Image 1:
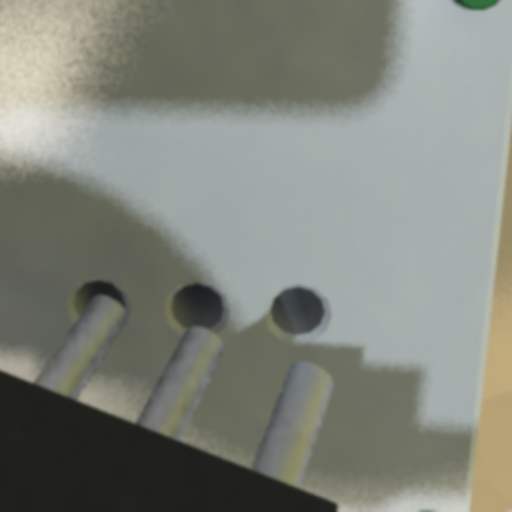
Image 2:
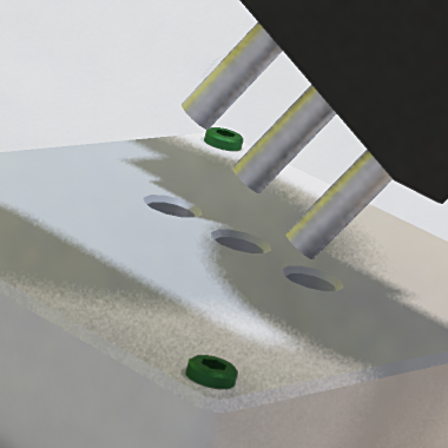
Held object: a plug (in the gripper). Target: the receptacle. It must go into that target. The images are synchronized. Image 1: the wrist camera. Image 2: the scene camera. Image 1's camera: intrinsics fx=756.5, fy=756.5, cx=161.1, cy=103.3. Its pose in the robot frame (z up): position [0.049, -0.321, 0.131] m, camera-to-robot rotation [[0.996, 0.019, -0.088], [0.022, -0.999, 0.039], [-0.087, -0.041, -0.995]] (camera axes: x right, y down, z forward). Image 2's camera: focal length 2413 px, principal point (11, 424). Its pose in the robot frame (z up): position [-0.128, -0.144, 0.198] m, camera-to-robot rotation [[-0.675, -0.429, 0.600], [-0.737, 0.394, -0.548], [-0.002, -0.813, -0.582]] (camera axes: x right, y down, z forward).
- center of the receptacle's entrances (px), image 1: (197, 310)
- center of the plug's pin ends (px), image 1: (204, 342)
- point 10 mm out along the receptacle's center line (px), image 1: (193, 358)
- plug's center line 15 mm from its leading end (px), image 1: (143, 461)
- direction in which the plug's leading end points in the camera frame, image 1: [0.43, -0.53, 0.73]
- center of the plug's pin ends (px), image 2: (246, 180)
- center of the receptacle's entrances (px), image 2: (240, 241)
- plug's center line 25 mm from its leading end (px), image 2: (386, 33)
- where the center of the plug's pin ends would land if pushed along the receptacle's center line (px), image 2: (230, 238)
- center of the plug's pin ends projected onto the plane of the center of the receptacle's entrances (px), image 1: (206, 305)

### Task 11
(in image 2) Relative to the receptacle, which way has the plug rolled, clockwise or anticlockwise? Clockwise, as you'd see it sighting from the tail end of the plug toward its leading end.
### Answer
clockwise

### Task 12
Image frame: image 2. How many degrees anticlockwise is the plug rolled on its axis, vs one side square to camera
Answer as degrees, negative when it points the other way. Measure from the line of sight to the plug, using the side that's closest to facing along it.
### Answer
-31

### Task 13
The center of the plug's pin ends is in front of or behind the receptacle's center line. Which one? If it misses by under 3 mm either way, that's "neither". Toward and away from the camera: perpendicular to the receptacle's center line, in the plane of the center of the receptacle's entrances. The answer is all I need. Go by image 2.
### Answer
neither

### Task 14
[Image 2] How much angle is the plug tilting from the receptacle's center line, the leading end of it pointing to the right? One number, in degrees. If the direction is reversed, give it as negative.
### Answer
-29

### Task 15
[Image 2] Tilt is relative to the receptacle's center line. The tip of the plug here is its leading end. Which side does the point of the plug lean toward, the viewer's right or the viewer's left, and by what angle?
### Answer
The viewer's left, 29°

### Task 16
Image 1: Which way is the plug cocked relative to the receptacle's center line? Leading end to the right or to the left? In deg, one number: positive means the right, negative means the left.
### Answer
+20

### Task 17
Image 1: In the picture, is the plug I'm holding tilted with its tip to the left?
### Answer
No

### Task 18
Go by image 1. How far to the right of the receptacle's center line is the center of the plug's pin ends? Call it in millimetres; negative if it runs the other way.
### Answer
+1.1

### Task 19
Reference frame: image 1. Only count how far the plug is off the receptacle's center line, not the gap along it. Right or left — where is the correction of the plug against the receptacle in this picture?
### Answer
Left
